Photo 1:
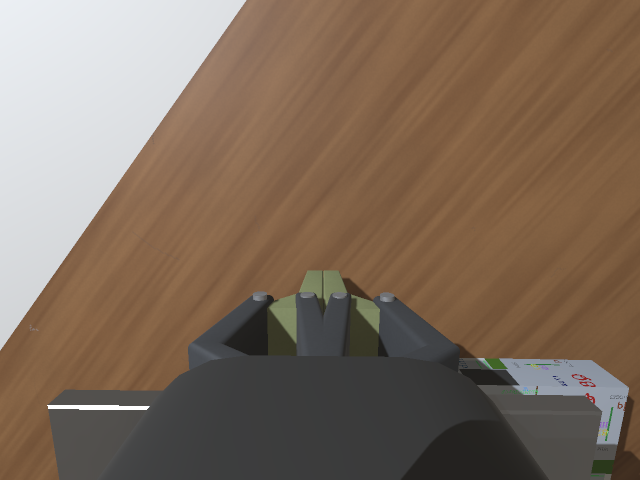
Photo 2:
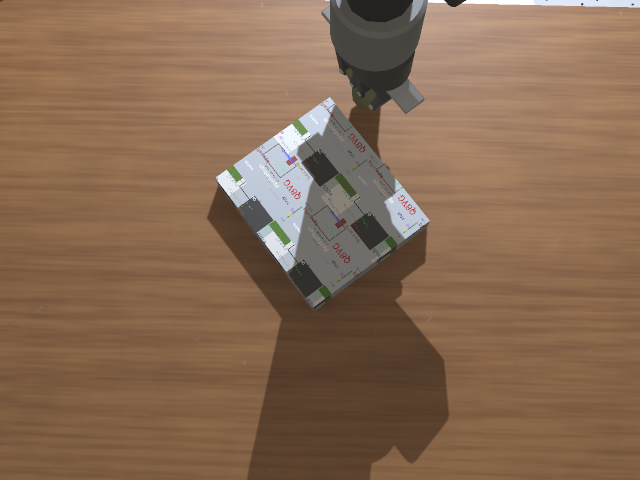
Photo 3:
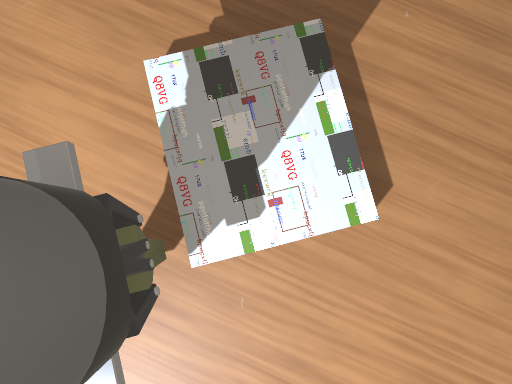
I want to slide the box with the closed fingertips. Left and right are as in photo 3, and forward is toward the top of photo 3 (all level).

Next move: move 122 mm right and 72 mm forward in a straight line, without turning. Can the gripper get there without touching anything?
No.
